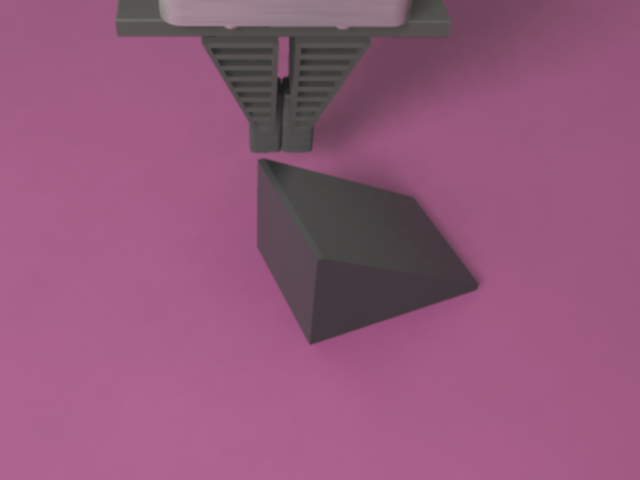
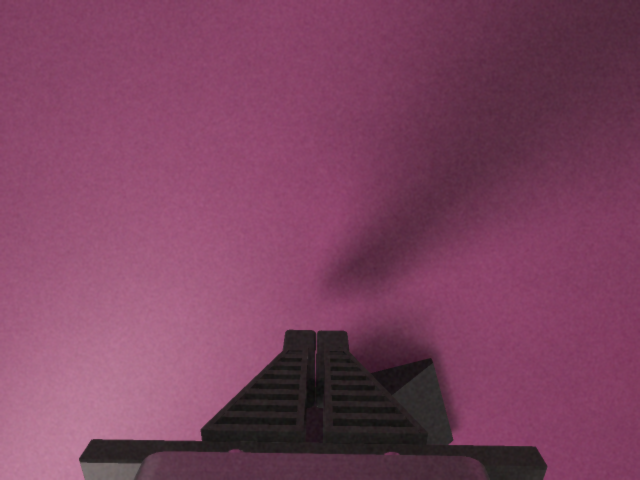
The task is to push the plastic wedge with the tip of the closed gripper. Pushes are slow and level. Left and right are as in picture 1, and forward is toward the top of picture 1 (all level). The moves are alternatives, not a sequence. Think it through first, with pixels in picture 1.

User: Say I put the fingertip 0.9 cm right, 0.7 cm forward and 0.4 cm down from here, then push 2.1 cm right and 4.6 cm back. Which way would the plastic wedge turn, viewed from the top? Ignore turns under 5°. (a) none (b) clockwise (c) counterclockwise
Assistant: Center of mass: (345, 247)
Path: (305, 139) to (365, 229)
Looking along the push, its line passes 1.1 cm left of the center of mass.
Pushing on the left turns it clockwise.
Answer: b

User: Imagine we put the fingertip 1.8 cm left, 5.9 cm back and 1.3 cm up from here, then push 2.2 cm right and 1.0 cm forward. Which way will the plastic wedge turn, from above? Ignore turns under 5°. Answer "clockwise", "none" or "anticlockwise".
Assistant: Center of mass: (345, 247)
Path: (215, 231) to (291, 211)
Looking along the push, its line passes 0.8 cm left of the center of mass.
Pushing on the left turns it clockwise.
Answer: clockwise

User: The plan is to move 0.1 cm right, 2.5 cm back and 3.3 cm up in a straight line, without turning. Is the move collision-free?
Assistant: Path of the gripper's tip: (280, 142) to (285, 112)
Height above the table: 1.5 cm to 4.8 cm
Nothing is in the way.
Answer: Yes.

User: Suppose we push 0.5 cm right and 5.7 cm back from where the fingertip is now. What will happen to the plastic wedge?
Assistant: Center of mass: (345, 247)
Path: (280, 142) to (291, 259)
Looking along the push, its line passes 1.8 cm right of the center of mass.
Pushing on the right turns it counterclockwise.
Answer: It slides, and turns counterclockwise by about 30° (seen from above).

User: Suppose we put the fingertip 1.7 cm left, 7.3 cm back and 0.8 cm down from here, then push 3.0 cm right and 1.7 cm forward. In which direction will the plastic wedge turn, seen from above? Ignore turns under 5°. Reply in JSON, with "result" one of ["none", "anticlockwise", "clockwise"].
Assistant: Center of mass: (345, 247)
Path: (215, 312) to (315, 273)
Looking along the push, its line passes 0.1 cm right of the center of mass.
That leaves almost no lever to turn it.
Answer: {"result": "none"}
